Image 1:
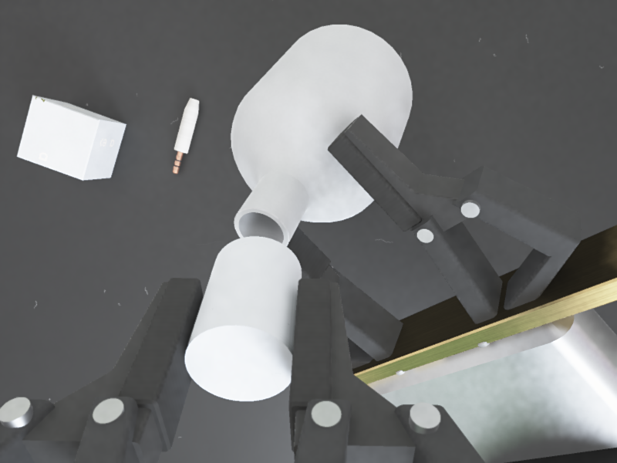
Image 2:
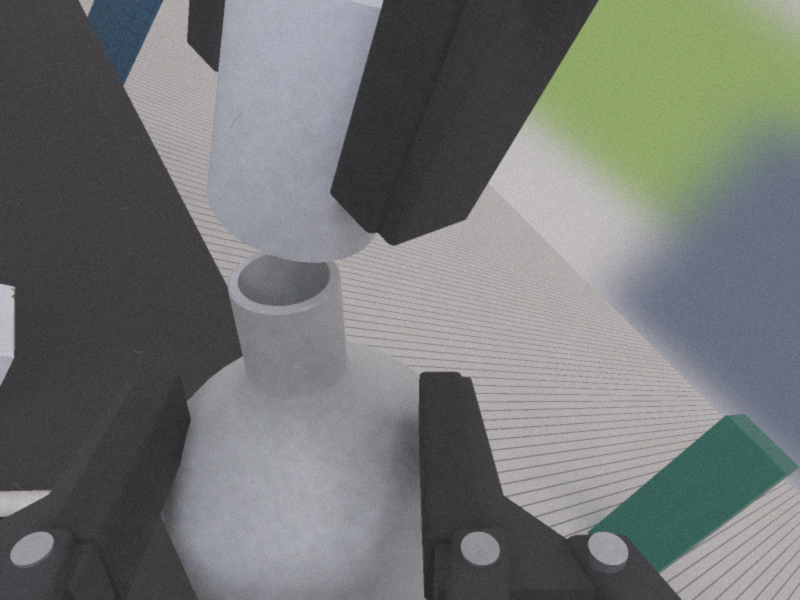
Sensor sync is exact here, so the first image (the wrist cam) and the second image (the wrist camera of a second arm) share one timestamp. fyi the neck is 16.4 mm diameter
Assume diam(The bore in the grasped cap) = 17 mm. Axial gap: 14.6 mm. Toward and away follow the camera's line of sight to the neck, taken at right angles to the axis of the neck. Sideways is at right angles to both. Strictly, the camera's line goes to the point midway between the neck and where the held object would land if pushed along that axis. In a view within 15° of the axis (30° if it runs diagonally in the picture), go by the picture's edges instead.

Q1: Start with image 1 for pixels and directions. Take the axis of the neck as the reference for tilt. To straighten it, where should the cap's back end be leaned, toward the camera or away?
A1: It should be leaned away from the camera.
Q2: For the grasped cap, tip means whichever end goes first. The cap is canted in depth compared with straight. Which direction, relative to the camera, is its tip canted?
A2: Away from the camera
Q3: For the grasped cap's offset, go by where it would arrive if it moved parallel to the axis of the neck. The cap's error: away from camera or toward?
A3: Toward the camera.
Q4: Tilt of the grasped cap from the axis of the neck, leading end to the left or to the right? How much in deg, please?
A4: 11° left
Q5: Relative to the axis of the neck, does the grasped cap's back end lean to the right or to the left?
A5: right
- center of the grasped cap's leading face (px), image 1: (258, 271)
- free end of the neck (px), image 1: (260, 231)
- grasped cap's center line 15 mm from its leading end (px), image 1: (250, 313)
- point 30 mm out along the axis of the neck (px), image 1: (210, 314)
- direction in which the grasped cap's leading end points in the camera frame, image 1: [0.03, -0.55, 0.84]
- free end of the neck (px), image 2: (284, 276)
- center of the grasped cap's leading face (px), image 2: (296, 202)
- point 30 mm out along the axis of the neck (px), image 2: (253, 68)
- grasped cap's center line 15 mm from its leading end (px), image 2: (320, 97)
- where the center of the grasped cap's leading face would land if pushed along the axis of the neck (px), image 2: (307, 293)
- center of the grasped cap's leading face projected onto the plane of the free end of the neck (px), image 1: (279, 234)
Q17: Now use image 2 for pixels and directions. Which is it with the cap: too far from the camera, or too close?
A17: Too close to the camera, 4.6 mm.
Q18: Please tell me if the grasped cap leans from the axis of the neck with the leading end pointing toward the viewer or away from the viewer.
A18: away
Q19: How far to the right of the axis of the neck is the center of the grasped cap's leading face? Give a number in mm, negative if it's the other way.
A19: 2.9
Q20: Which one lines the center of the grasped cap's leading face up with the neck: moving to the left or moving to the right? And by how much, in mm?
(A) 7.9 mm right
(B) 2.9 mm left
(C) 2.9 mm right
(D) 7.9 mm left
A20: B
